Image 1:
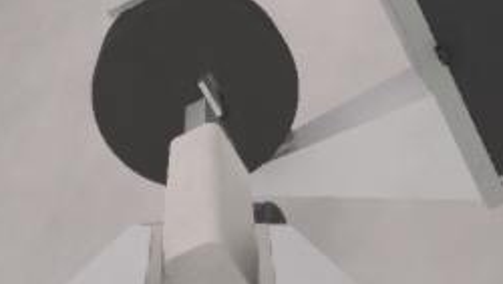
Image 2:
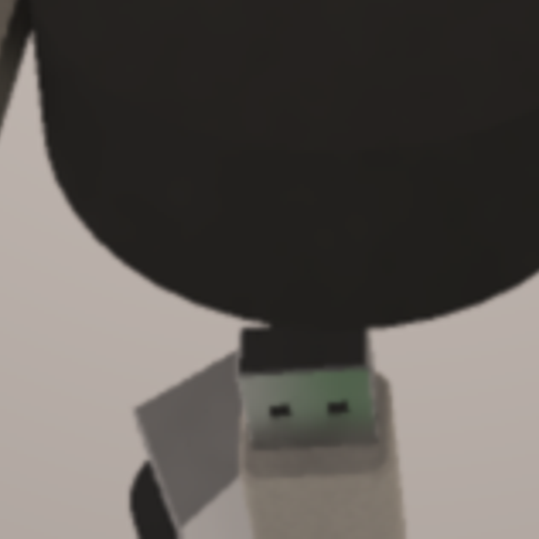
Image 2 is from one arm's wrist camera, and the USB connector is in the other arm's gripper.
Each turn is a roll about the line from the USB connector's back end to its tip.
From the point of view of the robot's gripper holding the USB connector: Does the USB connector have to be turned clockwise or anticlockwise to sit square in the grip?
clockwise
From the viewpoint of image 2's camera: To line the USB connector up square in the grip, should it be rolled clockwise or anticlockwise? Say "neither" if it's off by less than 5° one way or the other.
anticlockwise
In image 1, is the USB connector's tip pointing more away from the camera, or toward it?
away
